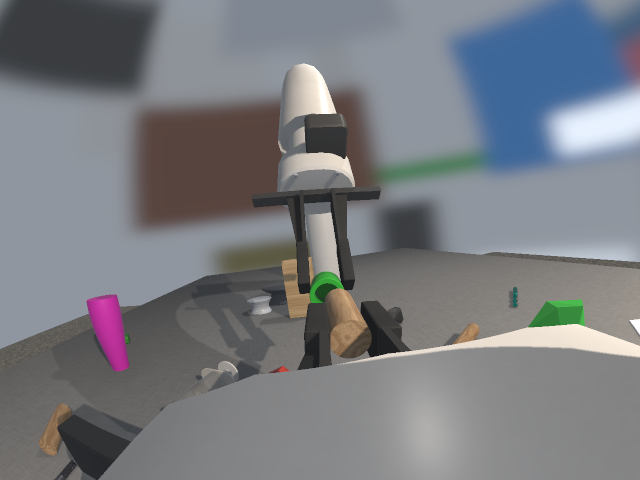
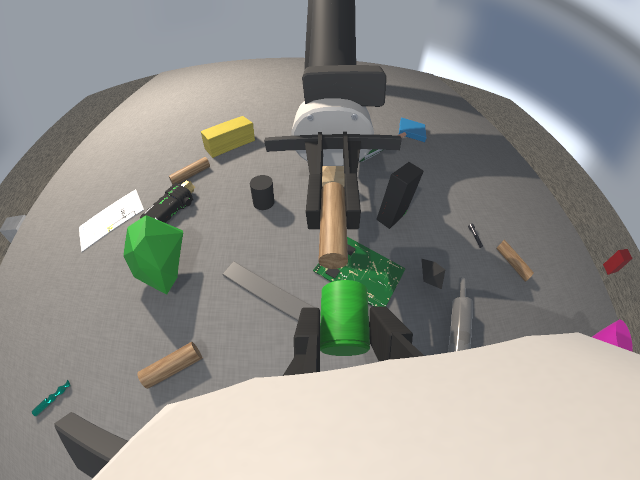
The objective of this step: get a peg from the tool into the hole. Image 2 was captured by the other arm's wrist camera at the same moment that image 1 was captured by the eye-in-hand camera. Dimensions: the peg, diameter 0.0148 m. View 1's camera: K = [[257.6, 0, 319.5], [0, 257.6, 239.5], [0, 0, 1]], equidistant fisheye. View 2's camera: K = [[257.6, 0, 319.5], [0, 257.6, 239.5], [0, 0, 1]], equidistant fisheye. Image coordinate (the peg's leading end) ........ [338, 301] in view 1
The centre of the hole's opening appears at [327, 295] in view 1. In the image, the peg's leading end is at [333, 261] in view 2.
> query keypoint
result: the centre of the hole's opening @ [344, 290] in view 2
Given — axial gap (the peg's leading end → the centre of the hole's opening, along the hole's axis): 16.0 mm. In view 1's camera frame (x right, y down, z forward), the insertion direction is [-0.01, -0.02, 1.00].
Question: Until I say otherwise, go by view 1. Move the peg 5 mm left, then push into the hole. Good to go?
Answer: Yes. It's already straight, so go ahead.
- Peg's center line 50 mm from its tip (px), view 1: [349, 337]
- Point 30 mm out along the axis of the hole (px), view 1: [329, 310]
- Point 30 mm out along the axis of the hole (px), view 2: [343, 239]
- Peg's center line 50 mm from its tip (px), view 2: [333, 193]
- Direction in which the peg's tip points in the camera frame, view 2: [-0.03, 0.80, -0.60]
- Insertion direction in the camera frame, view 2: [-0.04, 0.79, -0.61]
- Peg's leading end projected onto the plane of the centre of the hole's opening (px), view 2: [332, 290]
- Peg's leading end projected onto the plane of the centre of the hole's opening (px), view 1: [336, 294]
